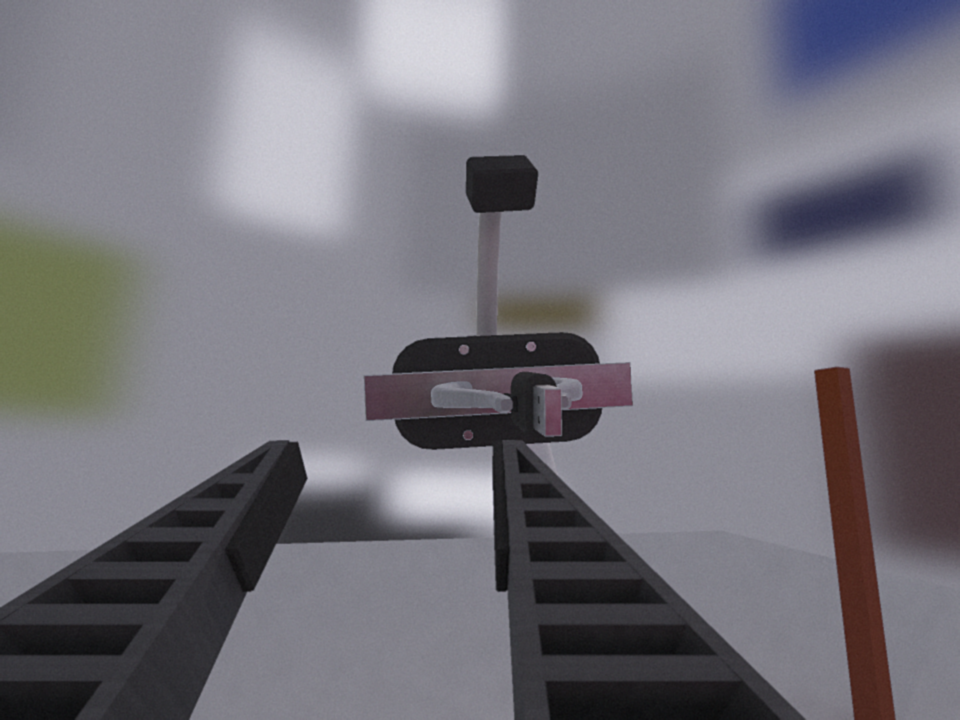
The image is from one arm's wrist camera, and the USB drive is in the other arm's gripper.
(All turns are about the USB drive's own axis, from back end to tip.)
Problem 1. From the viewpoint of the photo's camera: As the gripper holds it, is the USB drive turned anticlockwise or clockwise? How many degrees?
2° clockwise
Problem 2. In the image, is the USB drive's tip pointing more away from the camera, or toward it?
Toward
